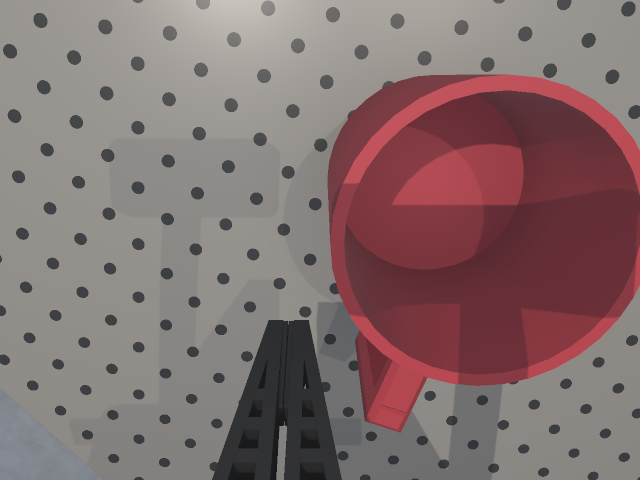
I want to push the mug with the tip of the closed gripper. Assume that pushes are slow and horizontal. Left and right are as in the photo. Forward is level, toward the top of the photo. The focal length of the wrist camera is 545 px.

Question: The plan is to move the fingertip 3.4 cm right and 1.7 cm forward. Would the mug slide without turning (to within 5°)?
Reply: Yes

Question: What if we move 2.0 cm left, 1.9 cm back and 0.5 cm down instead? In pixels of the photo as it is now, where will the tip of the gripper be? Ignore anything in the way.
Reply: (227, 378)

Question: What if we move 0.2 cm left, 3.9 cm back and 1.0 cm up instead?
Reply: (282, 464)

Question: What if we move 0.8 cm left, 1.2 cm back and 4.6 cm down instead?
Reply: (277, 305)

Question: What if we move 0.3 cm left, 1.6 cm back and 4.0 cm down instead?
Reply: (288, 320)
